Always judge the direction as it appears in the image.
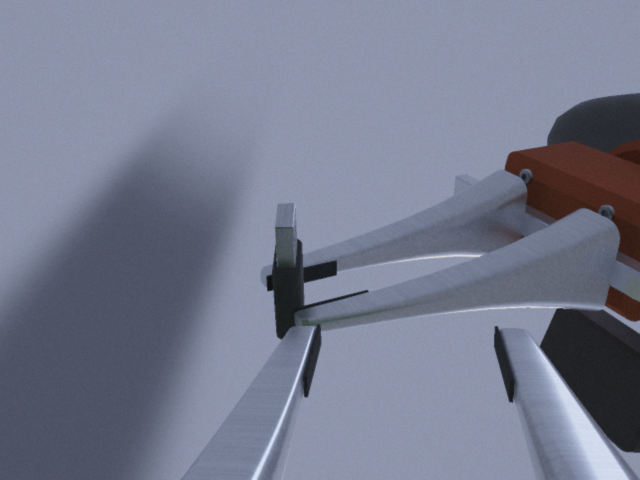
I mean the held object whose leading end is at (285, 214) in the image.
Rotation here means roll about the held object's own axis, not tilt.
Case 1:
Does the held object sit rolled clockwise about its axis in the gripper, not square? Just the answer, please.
Yes
